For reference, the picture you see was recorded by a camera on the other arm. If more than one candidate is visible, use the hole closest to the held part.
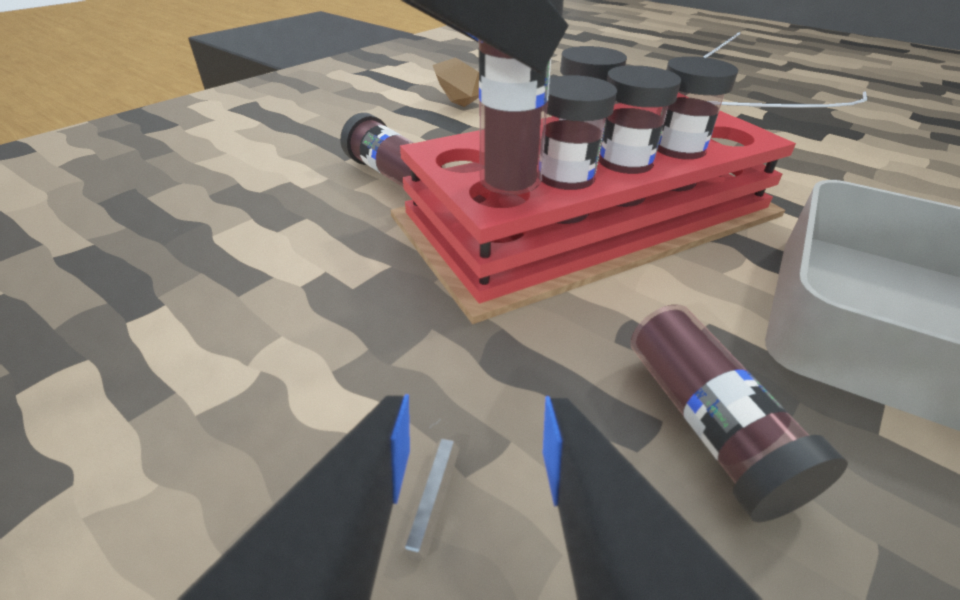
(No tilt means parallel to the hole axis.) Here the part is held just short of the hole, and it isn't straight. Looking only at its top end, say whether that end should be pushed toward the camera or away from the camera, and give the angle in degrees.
Away from the camera, 2°
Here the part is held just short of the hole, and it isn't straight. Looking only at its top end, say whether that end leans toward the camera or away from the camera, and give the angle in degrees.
Toward the camera, 2°
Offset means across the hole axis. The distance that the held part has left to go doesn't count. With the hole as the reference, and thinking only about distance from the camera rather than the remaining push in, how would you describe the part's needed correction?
Further from the camera
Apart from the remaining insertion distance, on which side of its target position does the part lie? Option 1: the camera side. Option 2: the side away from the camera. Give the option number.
1
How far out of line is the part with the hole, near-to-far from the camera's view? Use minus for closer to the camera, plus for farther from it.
-2.2 mm
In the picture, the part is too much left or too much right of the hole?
Too much right
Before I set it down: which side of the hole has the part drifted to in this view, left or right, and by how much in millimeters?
Right, 4.5 millimeters
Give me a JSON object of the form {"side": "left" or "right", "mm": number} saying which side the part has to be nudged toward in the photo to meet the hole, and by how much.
{"side": "left", "mm": 4.5}
